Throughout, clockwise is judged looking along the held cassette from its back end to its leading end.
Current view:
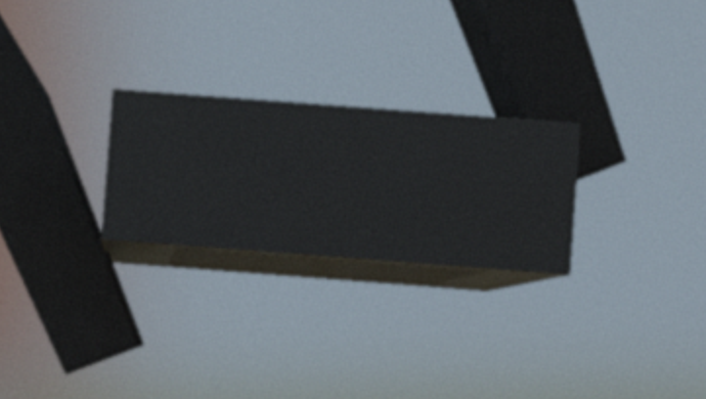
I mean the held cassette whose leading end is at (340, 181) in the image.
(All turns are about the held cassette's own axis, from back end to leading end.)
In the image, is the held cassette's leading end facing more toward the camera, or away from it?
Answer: toward
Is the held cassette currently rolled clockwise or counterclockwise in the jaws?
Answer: counterclockwise
